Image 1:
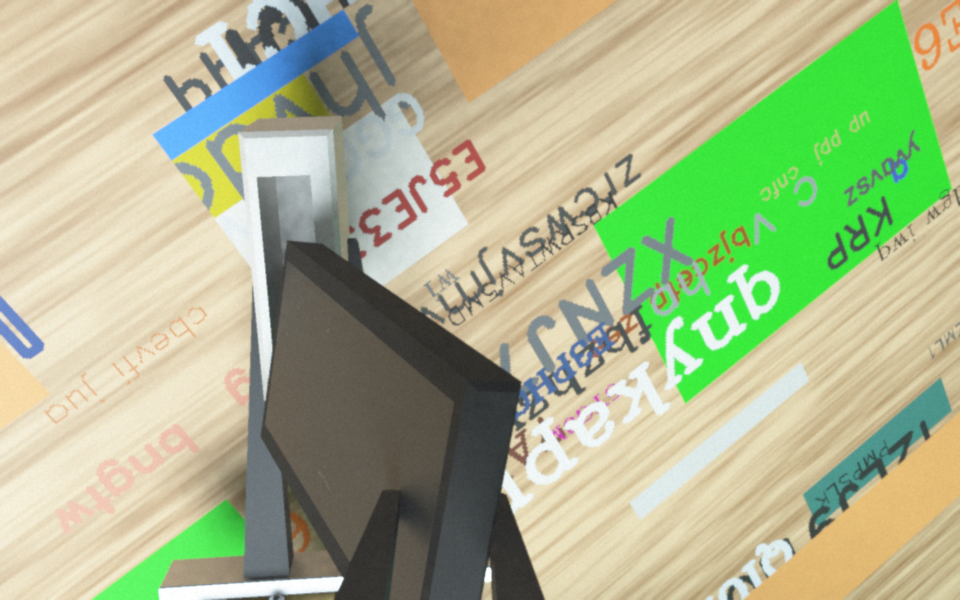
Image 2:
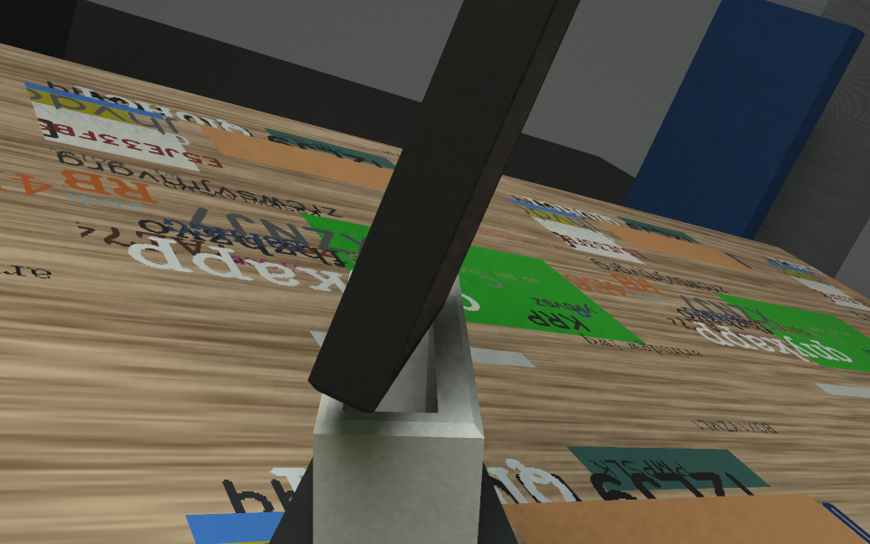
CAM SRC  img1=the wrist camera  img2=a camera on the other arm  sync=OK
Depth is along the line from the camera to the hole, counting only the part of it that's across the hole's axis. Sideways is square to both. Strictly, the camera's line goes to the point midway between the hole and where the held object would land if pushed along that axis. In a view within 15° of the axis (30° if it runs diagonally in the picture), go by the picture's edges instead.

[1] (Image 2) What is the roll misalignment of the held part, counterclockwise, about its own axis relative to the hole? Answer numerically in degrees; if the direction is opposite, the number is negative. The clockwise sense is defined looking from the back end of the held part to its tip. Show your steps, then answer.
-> Across its tip, its midline runs from (365, 335) to (404, 353)
Matched to the hole, that would run from (364, 336) to (404, 351)
So it's rolled about 12° clockwise
Answer: -12
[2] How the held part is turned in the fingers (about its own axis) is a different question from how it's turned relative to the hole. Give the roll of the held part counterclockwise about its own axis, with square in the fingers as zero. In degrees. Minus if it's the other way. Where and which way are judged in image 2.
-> -8
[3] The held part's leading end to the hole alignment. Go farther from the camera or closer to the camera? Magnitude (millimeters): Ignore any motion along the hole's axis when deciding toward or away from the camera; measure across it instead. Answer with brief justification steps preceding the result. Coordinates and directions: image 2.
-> Image 2: tip at (384, 344), hole at (394, 335)
Image 1: tip at (289, 339), hole at (292, 284)
Let g be the gap along the axis, d the offset away from image 2's camera, and s the offset to the right in image 2
s ≈ -1.8 mm
In image 2 it looks -1.6 mm out along the axis: 0.93 g + 0.38 d = -1.6
In image 1 it looks 15.3 mm out along the axis: 0.29 g - 0.85 d - 0.44 s = 15.3
Solving: g = 4.6 mm, d = -15.5 mm
Answer: 15.5 mm farther
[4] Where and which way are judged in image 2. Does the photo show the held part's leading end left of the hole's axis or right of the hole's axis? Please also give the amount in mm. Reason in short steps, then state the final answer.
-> Tip at (384, 344), hole at (394, 335)
Gap along the axis ≈ 4.6 mm
Pushed straight in, it lands at (384, 368)
Its miss has a component of 9.5 px left
Scale that way ≈ 5.41 px/mm
Offset = 9.5 / 5.41 = 1.8 mm
Answer: 1.8 mm left
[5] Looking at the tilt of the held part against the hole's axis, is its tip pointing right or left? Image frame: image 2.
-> left
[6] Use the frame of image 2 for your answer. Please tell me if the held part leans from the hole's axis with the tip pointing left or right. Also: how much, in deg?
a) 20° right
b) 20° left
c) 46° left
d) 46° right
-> b
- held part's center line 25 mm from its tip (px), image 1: (312, 365)
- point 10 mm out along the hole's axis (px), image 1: (288, 293)
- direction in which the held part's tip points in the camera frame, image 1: [-0.42, -0.24, 0.88]
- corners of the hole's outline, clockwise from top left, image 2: (364, 281), (430, 283), (438, 413), (342, 410)
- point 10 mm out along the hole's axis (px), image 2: (396, 286)
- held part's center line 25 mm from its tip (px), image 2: (440, 215)
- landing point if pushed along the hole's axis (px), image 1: (291, 334)
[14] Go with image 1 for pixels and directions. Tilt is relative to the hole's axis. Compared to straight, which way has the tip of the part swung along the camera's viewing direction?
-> Away from the camera
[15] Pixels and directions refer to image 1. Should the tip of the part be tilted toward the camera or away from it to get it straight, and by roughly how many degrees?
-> Toward the camera, 9°
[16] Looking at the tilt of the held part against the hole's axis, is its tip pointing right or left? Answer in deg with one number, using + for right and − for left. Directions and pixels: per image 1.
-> -18
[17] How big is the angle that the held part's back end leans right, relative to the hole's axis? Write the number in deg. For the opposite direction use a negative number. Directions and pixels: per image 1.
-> 18
